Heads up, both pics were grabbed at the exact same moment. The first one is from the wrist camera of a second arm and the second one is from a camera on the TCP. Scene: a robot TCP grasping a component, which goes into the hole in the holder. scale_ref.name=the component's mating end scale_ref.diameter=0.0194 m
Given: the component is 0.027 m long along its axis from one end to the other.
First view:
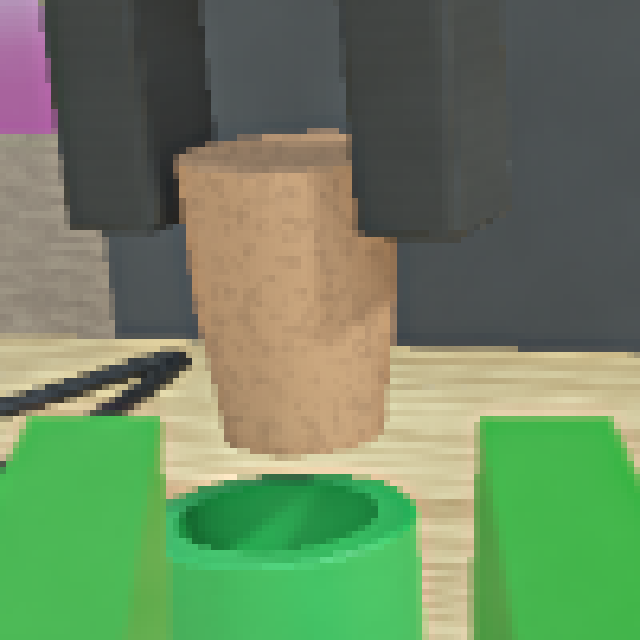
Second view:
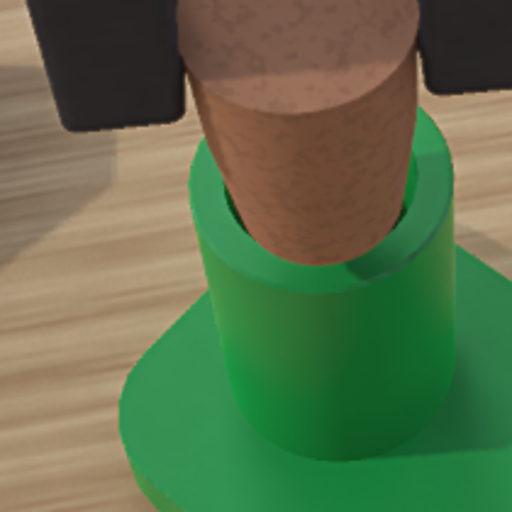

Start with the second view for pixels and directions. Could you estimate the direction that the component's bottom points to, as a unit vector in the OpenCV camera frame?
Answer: [0.08, 0.59, 0.80]

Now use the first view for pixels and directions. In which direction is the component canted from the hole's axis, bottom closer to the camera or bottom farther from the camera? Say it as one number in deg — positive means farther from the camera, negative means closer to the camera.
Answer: 0

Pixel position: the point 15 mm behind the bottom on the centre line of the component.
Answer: (294, 281)

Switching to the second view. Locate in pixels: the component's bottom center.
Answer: (320, 195)

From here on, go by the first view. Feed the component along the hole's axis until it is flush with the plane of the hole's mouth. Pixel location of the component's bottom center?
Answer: (310, 493)

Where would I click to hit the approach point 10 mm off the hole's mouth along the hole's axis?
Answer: (268, 417)

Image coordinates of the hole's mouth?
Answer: (277, 516)

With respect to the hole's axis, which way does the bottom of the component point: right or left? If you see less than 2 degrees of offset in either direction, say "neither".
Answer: neither

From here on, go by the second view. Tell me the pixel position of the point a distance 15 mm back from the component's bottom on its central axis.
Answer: (308, 102)

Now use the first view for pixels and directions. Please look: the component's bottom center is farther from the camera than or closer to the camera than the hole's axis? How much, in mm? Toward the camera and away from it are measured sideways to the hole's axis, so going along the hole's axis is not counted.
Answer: 5.8 mm farther

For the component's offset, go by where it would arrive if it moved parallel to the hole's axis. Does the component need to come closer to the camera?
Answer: Yes.

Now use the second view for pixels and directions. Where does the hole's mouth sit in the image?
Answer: (320, 176)

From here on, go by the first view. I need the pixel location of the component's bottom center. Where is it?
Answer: (304, 431)

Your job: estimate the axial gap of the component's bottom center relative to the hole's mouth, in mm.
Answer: 6.5

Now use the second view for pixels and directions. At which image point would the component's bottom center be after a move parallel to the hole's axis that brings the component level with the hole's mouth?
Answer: (324, 231)
